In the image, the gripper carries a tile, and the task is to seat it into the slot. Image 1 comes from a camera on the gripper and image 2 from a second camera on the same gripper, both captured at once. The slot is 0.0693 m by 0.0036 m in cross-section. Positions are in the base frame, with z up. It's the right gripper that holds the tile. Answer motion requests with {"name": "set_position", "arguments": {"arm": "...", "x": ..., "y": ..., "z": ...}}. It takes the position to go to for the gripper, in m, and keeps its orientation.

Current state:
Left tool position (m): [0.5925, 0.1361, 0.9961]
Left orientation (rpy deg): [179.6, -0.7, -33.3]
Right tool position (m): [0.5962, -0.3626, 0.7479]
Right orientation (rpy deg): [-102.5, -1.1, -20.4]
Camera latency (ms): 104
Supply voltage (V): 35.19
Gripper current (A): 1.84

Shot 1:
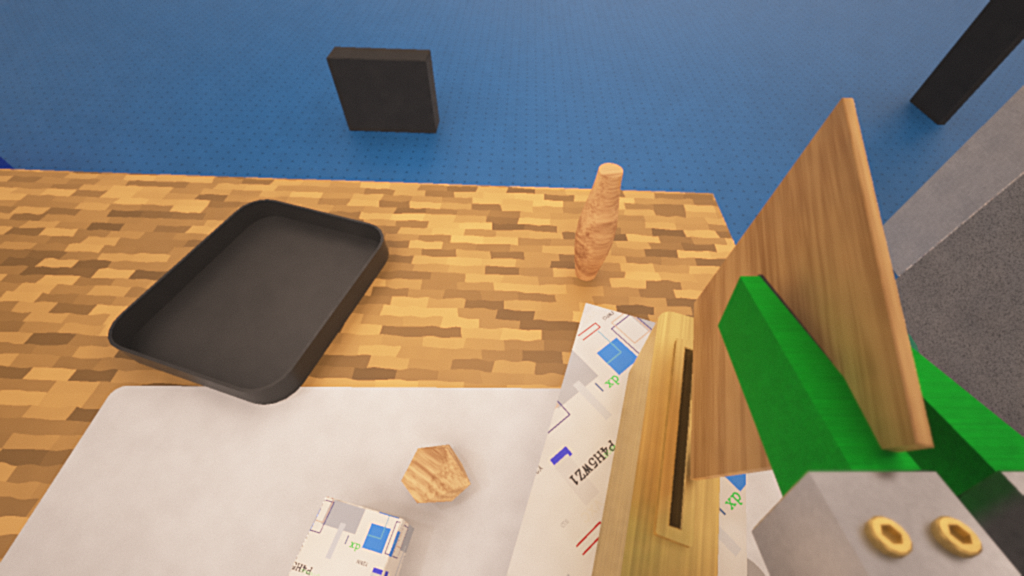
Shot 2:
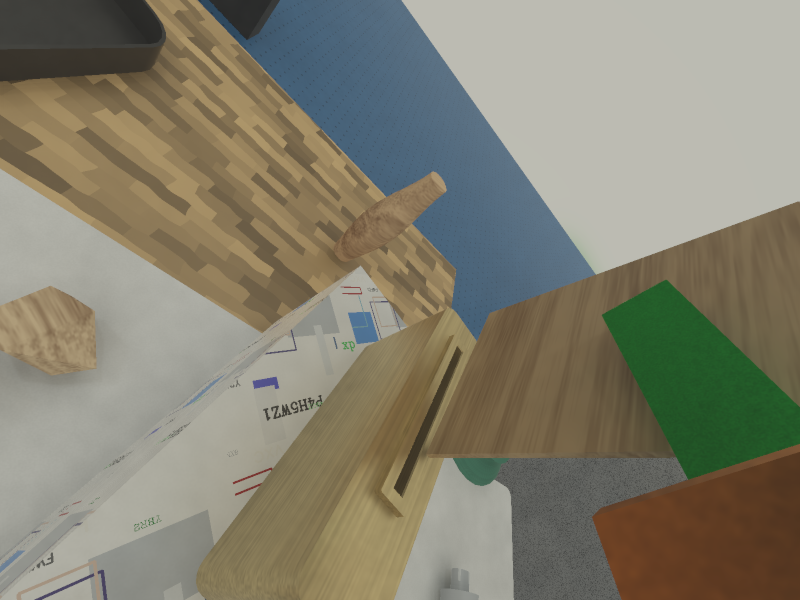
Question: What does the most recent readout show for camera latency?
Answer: 104 ms
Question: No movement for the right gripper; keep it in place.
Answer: {"name": "set_position", "arguments": {"arm": "right", "x": 0.5962, "y": -0.3626, "z": 0.7479}}
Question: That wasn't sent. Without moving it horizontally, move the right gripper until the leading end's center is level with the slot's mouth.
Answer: {"name": "set_position", "arguments": {"arm": "right", "x": 0.5962, "y": -0.3626, "z": 0.7403}}
